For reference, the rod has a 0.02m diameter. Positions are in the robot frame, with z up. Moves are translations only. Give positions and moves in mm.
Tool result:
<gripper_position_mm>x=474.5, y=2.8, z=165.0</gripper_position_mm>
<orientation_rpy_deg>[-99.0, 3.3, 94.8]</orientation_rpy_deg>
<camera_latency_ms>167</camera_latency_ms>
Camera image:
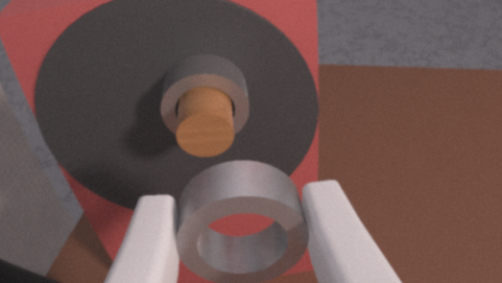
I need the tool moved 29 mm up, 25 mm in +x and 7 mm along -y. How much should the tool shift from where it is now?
x=25.0, y=-7.0, z=29.0
